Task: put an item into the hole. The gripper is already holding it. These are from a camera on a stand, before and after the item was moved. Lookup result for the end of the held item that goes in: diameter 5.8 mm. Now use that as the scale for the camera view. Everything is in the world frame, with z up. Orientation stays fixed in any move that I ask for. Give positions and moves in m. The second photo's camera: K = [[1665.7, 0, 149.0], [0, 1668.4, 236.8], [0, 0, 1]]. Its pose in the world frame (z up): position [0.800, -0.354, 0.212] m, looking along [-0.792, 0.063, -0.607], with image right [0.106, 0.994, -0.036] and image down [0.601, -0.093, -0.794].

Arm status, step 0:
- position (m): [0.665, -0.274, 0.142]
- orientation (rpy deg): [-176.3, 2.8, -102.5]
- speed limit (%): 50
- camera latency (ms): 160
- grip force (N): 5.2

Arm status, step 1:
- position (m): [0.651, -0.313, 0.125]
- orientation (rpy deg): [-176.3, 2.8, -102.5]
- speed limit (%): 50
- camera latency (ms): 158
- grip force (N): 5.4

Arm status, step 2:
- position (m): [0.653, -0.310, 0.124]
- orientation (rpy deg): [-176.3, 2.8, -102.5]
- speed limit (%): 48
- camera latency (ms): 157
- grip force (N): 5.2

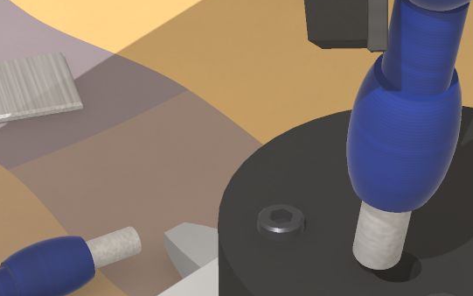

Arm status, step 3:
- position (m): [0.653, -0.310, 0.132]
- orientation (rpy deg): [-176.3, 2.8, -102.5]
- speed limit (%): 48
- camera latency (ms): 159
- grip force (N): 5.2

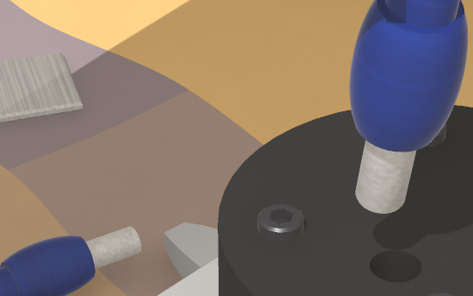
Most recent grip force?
5.2 N
